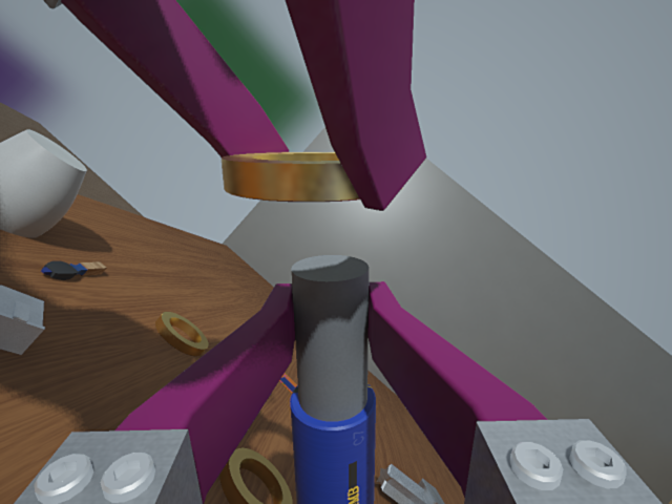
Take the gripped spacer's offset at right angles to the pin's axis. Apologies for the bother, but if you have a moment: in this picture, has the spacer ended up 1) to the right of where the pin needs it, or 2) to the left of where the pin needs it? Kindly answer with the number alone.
2

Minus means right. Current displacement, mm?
3.7 mm

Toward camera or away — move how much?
3.4 mm away from the camera.

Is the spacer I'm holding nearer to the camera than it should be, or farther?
It's nearer than it should be.
